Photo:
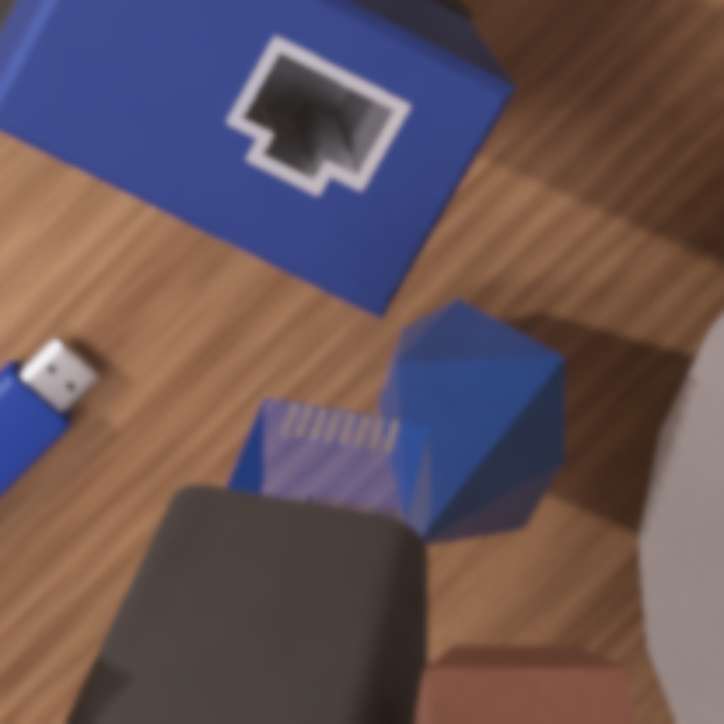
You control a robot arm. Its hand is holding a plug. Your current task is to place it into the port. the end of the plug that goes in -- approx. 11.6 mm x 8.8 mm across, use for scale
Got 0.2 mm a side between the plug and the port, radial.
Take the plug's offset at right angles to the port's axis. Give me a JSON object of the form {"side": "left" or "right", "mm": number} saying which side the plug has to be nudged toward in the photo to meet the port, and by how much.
{"side": "right", "mm": 5}
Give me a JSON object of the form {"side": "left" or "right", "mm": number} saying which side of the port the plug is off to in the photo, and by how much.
{"side": "left", "mm": 5}
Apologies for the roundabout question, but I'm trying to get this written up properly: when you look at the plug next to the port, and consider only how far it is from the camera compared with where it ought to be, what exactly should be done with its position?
Move it closer to the camera
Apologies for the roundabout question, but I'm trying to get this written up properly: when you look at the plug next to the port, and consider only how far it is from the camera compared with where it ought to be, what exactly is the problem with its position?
It's too far from the camera
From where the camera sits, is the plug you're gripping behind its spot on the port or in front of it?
Behind
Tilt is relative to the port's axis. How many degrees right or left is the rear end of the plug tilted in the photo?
20° left.
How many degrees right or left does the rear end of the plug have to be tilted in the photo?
20° right.
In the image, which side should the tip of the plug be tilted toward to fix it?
Left
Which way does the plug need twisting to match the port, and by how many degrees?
Clockwise, 29°
